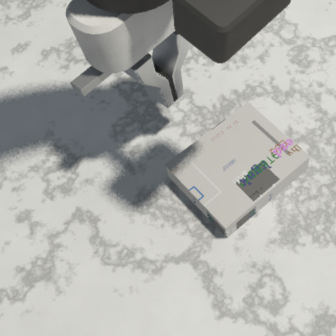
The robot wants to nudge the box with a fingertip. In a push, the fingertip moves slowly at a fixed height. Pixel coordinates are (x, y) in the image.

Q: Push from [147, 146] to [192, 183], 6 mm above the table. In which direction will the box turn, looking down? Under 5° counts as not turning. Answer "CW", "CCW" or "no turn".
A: CCW
